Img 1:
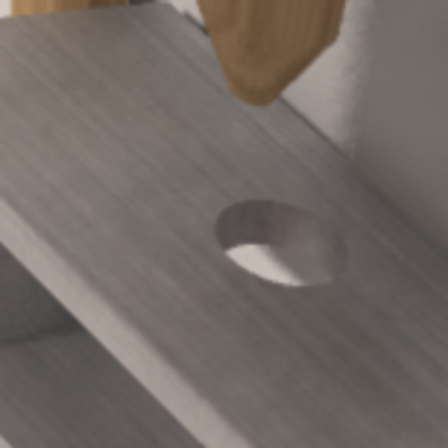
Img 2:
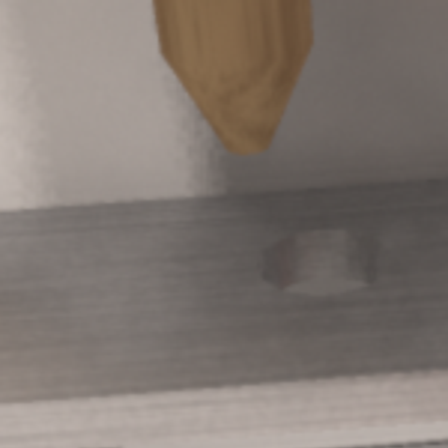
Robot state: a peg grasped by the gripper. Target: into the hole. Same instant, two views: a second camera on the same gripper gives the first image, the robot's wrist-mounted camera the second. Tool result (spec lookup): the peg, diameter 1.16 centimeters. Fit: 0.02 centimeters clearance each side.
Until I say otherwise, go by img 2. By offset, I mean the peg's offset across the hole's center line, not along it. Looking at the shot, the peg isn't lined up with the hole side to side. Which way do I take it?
Right
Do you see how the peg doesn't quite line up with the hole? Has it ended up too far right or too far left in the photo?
It's ended up too far left.
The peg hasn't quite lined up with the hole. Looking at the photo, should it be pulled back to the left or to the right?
It should be pulled back to the right.
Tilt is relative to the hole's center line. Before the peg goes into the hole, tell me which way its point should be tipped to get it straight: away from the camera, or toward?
Away
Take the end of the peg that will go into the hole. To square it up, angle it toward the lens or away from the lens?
Away from the lens
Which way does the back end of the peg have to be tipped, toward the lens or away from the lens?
Toward the lens
